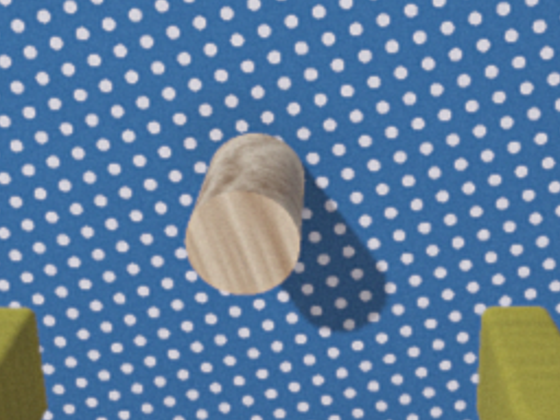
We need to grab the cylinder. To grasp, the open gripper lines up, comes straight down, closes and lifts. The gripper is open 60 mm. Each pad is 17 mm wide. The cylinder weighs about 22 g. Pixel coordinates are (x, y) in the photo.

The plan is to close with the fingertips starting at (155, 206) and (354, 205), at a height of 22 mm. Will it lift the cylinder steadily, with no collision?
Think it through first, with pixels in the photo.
Way in: clear.
The fingers overlap it by 25 mm from their tips.
Width at the pads: 30 mm
Once gripped, the pads press on it head-on.
Weight: about 22 g
Center of mass: (250, 208), 0 mm horizontally from the middle of where it's gripped
The pads can hold that.
Answer: Yes.
